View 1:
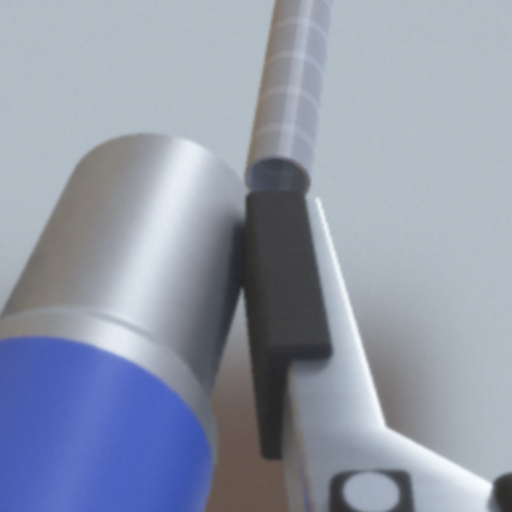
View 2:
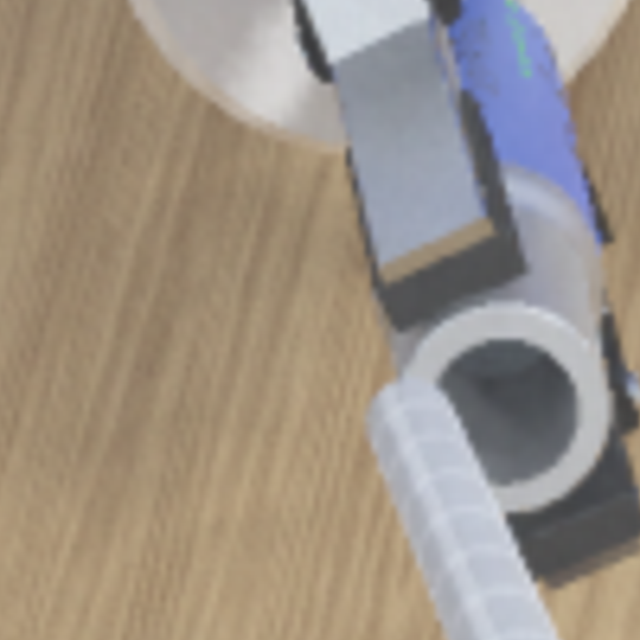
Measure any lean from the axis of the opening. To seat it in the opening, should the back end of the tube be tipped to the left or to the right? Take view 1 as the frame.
right

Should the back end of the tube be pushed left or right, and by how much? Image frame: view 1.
Right, 5°

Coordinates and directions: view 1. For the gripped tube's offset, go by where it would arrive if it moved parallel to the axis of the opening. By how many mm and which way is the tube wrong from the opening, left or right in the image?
12 mm right

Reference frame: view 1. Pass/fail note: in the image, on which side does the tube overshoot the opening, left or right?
Right

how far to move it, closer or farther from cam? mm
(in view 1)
closer, 4 mm

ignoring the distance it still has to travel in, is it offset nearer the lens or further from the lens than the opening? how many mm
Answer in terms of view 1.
further from the lens, 4 mm

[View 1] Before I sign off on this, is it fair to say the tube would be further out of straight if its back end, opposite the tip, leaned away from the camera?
No
